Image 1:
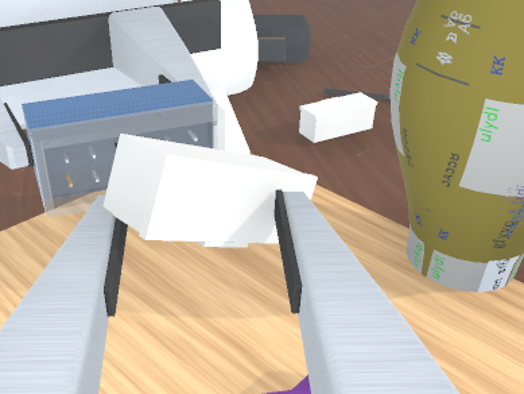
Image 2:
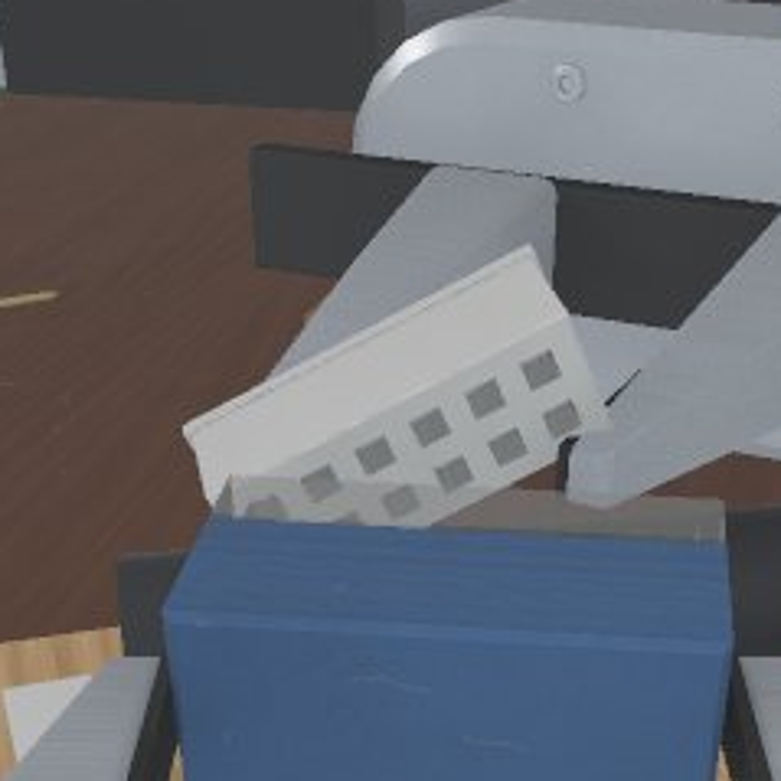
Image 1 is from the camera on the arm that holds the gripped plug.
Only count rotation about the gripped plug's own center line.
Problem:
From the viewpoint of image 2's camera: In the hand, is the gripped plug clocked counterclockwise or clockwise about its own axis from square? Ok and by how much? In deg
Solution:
counterclockwise, 20.9°
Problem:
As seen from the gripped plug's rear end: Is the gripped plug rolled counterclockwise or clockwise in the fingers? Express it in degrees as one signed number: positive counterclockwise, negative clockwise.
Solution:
-20.9
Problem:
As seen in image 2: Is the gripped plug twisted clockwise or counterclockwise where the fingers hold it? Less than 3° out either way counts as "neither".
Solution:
counterclockwise
